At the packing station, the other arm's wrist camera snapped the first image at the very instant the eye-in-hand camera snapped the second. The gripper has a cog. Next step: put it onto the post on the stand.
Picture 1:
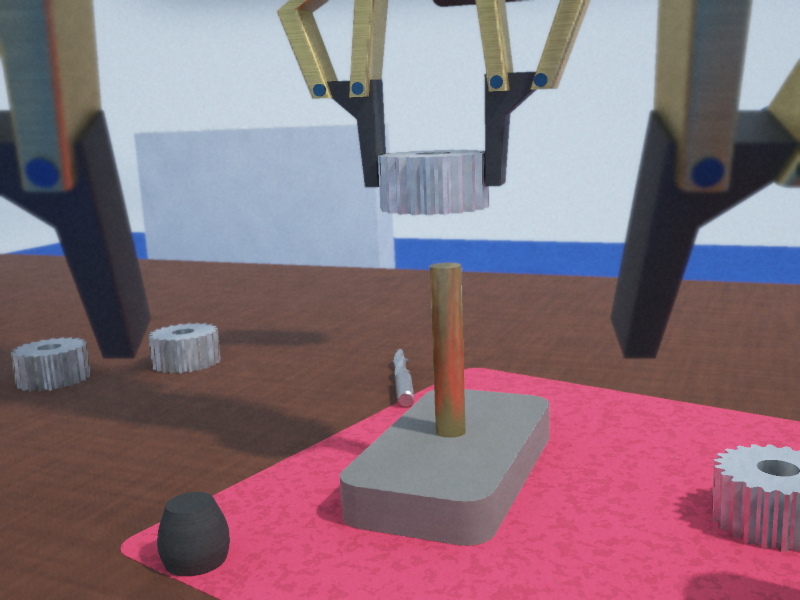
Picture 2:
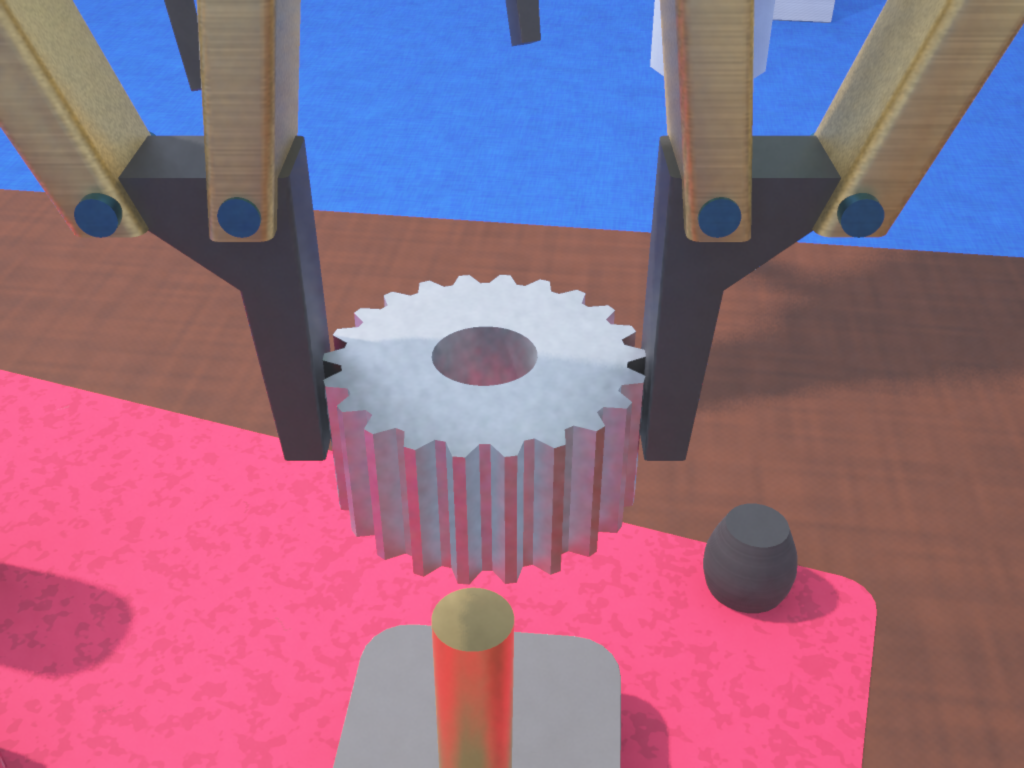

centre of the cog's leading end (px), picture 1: (434, 207)
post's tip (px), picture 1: (445, 265)
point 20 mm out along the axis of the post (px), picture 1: (443, 213)
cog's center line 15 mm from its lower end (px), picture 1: (433, 167)
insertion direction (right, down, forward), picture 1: [0.04, 0.97, 0.22]
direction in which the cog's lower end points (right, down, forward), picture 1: [0.04, 0.97, 0.24]
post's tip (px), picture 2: (472, 618)
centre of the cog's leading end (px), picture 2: (486, 476)
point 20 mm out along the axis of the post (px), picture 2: (471, 518)
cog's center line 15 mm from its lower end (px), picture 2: (485, 387)
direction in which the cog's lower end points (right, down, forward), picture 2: [0.00, 0.81, 0.58]
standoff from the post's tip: 22.9 mm
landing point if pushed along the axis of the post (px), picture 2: (487, 591)
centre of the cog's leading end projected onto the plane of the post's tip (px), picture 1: (436, 268)
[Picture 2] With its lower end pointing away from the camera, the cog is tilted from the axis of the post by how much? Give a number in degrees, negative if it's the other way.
-1
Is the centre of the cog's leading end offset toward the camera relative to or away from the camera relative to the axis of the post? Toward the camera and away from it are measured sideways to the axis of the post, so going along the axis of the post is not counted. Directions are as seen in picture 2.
away
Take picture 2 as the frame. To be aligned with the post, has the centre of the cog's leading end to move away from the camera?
no
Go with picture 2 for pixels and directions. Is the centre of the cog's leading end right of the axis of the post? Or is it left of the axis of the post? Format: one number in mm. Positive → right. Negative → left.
2.2
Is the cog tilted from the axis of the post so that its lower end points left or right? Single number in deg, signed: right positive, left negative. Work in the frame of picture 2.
1
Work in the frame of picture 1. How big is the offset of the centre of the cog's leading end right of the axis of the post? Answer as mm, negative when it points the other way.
-3.3
